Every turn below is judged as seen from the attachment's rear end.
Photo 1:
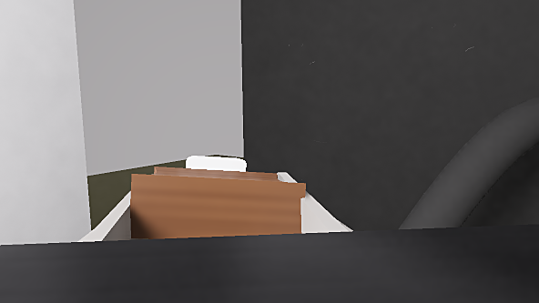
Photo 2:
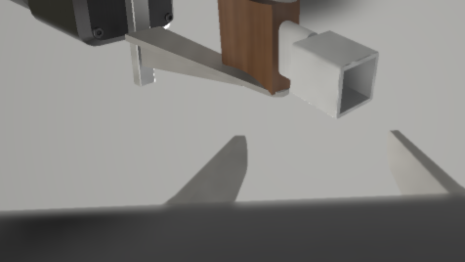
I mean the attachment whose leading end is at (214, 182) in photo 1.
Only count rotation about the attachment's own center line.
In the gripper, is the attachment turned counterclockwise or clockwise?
Clockwise
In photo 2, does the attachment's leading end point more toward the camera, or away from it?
Toward
